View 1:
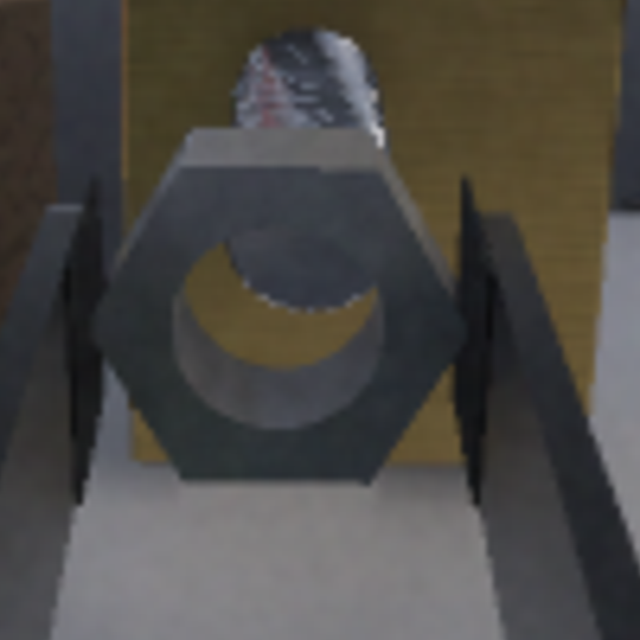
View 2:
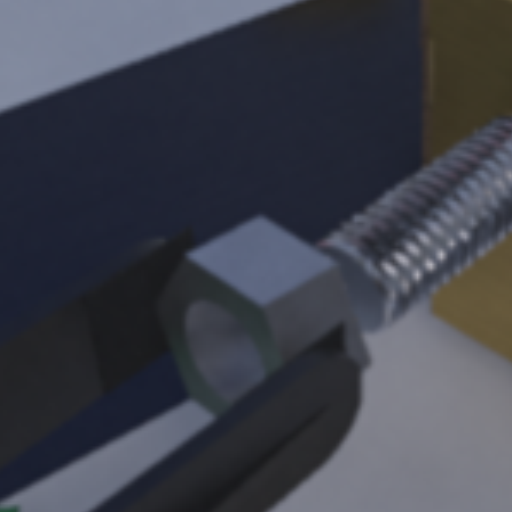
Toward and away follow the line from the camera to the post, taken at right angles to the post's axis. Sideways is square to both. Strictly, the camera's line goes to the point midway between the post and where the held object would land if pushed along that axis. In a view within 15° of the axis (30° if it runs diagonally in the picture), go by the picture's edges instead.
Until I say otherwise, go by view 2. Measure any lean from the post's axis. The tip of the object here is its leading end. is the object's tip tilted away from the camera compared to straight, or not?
yes
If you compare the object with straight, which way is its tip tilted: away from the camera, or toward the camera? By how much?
Away from the camera, 4 degrees
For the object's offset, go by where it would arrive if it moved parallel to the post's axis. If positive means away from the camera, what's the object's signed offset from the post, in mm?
+2.9 mm
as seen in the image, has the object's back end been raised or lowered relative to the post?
it's been raised.
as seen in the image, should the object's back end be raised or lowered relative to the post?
it should be lowered.
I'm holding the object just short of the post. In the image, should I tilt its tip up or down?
Up
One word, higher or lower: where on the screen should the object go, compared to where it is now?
lower
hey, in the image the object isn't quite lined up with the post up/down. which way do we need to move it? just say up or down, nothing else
down
